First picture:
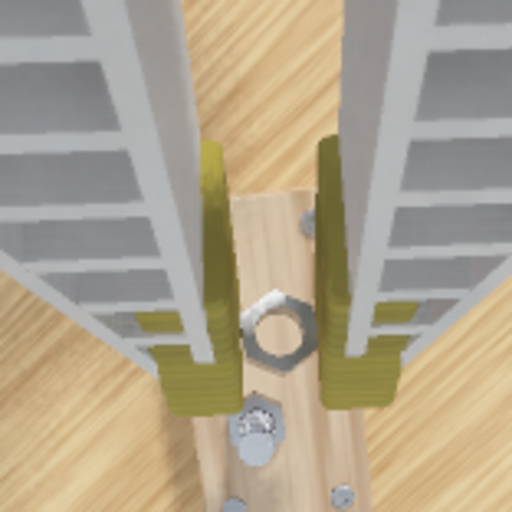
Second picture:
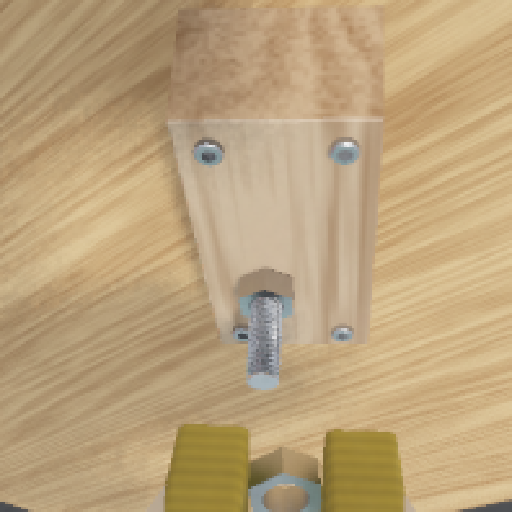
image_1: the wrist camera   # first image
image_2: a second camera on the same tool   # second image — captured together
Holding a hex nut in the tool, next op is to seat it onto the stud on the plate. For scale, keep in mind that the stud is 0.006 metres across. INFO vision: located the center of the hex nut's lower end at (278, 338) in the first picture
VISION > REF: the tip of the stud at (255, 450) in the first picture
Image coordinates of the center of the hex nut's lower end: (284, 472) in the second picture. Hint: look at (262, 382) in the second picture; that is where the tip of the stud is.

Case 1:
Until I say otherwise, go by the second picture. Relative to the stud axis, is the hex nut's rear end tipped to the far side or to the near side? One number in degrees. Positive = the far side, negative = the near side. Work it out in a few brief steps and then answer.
If it were straight, the hex nut would be seen about 68° from end-on
It's seen about 48° from end-on
Its rear end leans 68 - 48 = 20° to the near side, so its leading end points to the far side
So: -20
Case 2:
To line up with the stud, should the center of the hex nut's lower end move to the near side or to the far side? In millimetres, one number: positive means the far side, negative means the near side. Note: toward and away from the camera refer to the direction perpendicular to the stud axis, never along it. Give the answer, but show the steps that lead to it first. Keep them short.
The second picture: leading end at (284, 472), stud at (262, 382)
The first picture: leading end at (278, 338), stud at (255, 450)
Let g be the gap along the axis, d the offset away from the second picture's camera, and s the offset to the right in the second picture
s ≈ 4.1 mm
In the second picture it looks 12.2 mm out along the axis: 0.88 g + 0.47 d - 0.01 s = 12.2
In the first picture it looks -15.2 mm out along the axis: 0.27 g + 0.96 d - 0.09 s = -15.2
Solving: g = 26.1 mm, d = -22.8 mm
So: 22.8
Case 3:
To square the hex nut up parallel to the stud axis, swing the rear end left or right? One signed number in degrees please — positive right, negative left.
-3
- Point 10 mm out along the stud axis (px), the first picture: (254, 467)
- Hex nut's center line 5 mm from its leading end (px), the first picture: (279, 331)
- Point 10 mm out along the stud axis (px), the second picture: (259, 434)
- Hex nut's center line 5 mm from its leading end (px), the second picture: (285, 499)
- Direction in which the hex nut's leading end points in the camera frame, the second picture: [-0.03, -0.75, 0.67]
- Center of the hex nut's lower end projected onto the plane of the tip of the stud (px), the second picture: (291, 313)
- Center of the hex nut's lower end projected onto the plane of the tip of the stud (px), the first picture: (277, 310)
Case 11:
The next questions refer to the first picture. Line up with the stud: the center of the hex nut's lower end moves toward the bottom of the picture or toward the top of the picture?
Down
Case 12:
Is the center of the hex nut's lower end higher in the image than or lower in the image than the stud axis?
Higher
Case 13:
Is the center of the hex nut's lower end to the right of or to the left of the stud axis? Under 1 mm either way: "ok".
Right
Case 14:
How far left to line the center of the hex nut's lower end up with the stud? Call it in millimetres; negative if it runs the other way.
3.9
